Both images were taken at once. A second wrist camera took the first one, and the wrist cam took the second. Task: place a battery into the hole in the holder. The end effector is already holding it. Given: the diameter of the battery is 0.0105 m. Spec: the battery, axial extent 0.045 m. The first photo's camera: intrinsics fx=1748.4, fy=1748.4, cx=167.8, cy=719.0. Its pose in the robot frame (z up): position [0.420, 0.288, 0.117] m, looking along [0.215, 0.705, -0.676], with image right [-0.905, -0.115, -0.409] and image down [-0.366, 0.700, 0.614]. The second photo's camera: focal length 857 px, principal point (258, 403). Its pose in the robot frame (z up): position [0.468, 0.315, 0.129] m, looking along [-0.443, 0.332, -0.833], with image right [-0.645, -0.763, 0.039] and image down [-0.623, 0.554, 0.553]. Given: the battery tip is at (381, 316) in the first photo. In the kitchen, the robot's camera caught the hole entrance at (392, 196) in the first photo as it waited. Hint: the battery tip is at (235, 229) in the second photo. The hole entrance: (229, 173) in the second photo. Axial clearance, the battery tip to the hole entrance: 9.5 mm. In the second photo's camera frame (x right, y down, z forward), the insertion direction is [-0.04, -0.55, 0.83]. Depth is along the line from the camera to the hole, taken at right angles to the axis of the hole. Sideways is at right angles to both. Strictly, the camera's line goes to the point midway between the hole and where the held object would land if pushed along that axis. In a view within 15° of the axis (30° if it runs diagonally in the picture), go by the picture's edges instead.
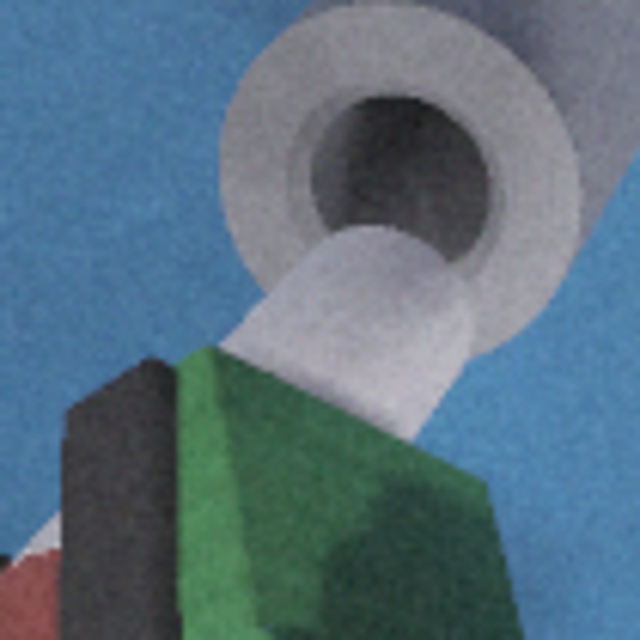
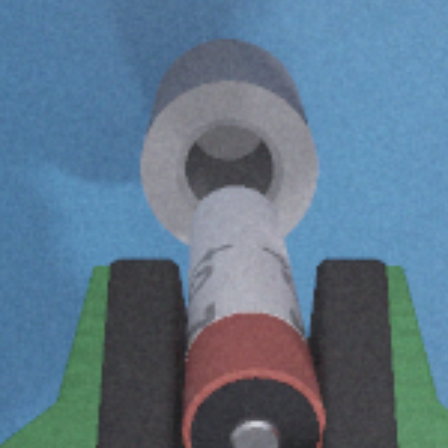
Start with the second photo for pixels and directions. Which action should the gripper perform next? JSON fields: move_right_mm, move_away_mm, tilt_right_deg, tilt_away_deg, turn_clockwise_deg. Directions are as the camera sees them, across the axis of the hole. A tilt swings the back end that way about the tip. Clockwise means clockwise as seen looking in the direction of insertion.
{"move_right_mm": -0.4, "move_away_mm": -3.6, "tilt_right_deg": -1, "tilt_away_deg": 3, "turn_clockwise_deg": 0}
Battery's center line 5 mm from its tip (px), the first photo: (349, 355)
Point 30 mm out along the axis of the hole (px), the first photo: (183, 463)
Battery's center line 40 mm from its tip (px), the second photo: (252, 406)
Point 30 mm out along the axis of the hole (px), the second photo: (233, 277)
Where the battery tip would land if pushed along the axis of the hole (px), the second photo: (234, 200)
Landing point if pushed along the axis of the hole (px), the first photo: (434, 241)
